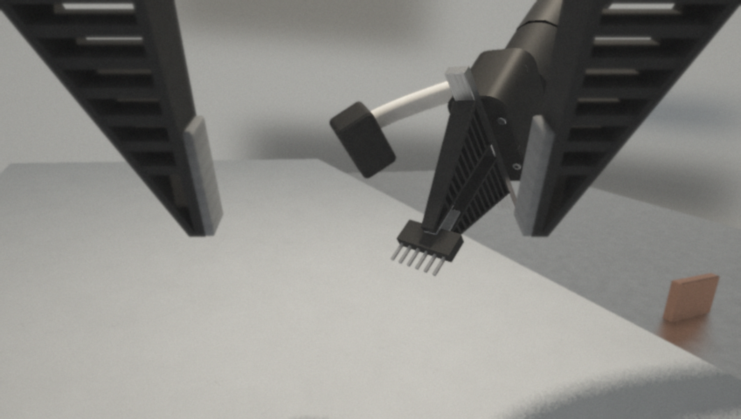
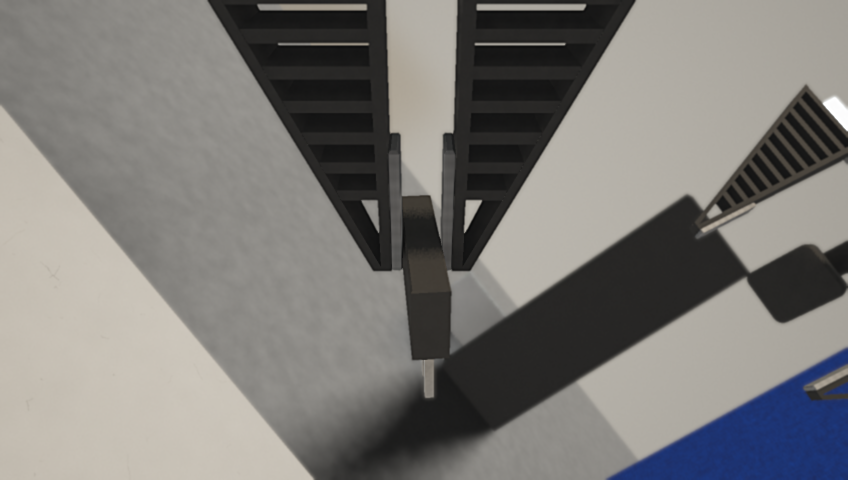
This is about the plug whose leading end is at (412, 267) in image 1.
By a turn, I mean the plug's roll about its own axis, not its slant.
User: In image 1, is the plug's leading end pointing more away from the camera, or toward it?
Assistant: Toward

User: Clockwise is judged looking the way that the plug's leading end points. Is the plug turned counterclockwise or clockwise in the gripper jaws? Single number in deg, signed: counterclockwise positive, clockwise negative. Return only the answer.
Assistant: 5

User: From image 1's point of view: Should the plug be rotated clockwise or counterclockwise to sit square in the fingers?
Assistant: Counterclockwise
